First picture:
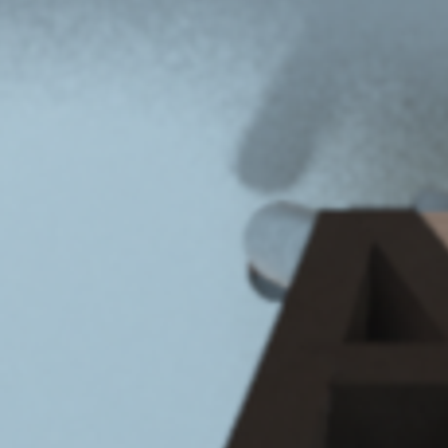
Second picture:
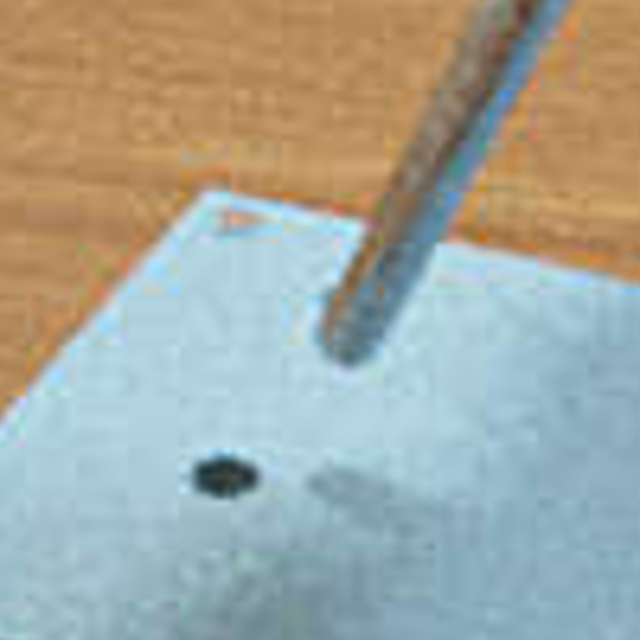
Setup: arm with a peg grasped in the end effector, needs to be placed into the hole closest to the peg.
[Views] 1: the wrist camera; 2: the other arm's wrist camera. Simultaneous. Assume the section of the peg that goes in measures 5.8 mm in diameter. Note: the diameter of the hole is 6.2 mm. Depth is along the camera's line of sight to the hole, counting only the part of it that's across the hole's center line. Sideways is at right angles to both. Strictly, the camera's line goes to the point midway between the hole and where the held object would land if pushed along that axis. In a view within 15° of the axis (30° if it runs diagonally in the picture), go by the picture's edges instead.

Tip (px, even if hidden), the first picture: (274, 237)
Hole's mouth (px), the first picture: (284, 269)
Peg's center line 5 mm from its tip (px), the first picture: (291, 244)
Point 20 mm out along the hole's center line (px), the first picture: (347, 403)
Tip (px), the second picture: (337, 360)
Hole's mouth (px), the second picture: (224, 476)
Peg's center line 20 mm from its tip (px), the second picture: (434, 173)
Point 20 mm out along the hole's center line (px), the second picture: (225, 269)
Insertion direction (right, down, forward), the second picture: [-0.04, 0.81, 0.58]
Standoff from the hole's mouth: 11 mm
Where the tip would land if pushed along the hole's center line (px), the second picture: (333, 468)
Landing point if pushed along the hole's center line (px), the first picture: (244, 174)

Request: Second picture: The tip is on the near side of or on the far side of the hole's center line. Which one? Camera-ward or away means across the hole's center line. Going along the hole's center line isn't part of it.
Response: Far side

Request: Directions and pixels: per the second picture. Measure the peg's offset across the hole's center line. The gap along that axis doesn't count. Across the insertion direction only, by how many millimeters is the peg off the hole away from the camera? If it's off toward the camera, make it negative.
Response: +2 mm

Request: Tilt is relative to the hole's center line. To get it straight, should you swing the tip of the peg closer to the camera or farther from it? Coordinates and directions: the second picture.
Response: closer

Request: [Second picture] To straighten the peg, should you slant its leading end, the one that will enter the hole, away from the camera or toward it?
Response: toward
